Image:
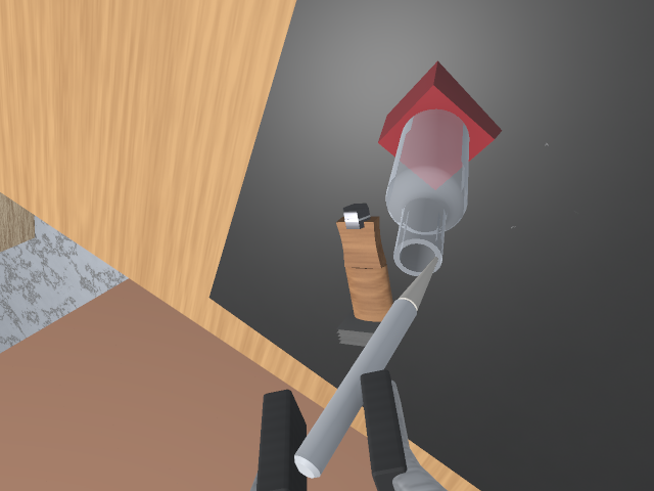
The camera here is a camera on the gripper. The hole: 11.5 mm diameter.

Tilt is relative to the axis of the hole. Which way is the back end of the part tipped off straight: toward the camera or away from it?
The back end is tipped away from the camera.

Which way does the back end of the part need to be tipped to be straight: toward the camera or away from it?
The back end needs to be tipped toward the camera.

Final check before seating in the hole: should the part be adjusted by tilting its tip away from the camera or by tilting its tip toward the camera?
It should be adjusted by tilting its tip 4° away from the camera.

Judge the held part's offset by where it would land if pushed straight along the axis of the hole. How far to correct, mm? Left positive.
6 mm

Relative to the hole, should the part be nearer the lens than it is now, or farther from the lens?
Farther

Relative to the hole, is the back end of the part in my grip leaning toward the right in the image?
No

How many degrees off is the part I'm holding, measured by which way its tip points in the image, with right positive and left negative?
18°

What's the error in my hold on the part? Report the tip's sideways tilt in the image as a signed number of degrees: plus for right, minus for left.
18°
